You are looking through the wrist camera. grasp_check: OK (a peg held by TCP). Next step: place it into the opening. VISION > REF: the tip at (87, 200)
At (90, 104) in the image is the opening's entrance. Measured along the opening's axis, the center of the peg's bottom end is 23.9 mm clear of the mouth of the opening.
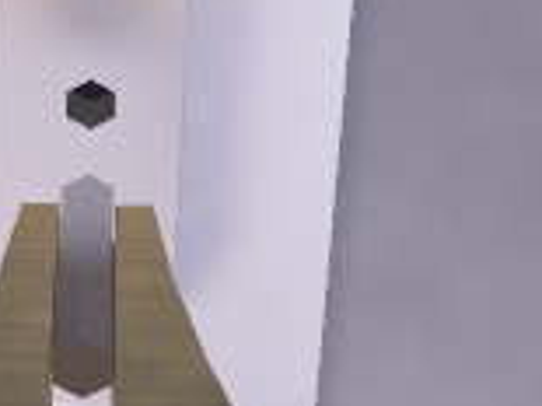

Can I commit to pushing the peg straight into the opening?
Yes. It's lined up and straight, so slide it straight in.
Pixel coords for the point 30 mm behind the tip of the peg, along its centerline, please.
(83, 355)
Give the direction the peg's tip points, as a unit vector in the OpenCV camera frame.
[-0.02, -0.34, 0.94]
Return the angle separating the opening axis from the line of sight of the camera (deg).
28°
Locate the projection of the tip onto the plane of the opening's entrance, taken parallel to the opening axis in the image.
(90, 104)
